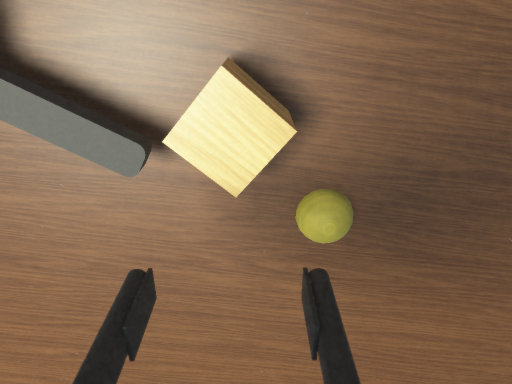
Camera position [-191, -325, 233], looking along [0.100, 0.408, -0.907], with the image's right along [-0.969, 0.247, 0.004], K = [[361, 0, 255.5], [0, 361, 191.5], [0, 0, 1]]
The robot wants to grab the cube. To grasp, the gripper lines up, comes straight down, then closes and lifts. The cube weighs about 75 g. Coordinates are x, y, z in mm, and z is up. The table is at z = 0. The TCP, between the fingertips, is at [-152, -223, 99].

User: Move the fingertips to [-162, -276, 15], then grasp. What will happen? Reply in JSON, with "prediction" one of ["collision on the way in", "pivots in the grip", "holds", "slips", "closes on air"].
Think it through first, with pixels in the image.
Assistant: Open fingertips: [173, 122] and [284, 121]
Their height above the table: 15 mm
Way in: a finger hits the cube at [292, 127].
Answer: {"prediction": "collision on the way in"}
